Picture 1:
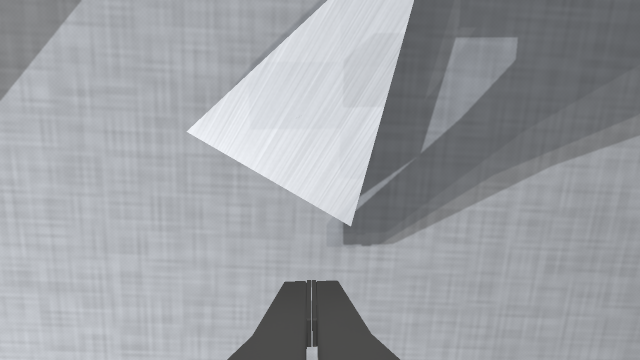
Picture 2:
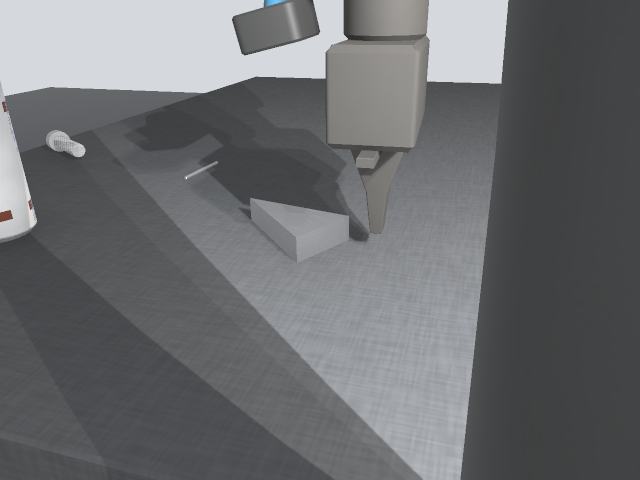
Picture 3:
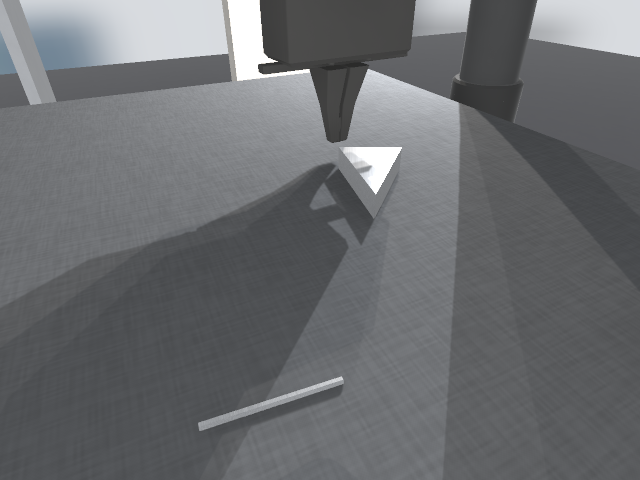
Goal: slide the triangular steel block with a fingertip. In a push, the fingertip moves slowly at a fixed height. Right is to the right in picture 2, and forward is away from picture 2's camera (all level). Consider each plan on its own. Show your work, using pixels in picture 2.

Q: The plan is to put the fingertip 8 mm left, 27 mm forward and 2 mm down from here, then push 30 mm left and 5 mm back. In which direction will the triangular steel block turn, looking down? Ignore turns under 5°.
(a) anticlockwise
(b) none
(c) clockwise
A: Center of mass: (297, 227)
Path: (362, 218) to (323, 222)
The line of the push goes through the center of mass.
The fingertip meets that side 52° from head-on, so it slides along it, and the force ends up left of the center of mass.
That turns it clockwise.
Answer: c

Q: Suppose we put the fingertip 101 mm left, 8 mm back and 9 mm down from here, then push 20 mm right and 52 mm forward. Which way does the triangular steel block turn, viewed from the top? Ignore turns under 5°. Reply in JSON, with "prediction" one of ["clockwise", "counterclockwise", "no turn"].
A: Center of mass: (297, 227)
Path: (235, 247) to (270, 219)
Looking along the push, its line passes 30 mm left of the center of mass.
Pushing on the left turns it clockwise.
Answer: {"prediction": "clockwise"}

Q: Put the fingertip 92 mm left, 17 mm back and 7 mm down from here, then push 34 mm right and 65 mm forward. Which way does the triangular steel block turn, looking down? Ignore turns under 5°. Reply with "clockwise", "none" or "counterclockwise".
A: Center of mass: (297, 227)
Path: (247, 249) to (299, 214)
Looking along the push, its line passes 13 mm left of the center of mass.
Pushing on the left turns it clockwise.
Answer: clockwise

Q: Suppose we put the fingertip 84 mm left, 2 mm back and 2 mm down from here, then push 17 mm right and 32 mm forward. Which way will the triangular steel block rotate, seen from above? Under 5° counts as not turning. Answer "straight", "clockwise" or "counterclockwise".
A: Center of mass: (297, 227)
Path: (260, 234) to (286, 217)
Looking along the push, its line passes 14 mm left of the center of mass.
Pushing on the left turns it clockwise.
Answer: clockwise

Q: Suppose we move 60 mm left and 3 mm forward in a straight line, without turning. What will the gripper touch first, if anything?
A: Path of the gripper's tip: (377, 229) to (294, 229)
Height above the table: 16 mm to 16 mm
After 24 mm, a finger hits the triangular steel block at (340, 219).
Answer: The triangular steel block
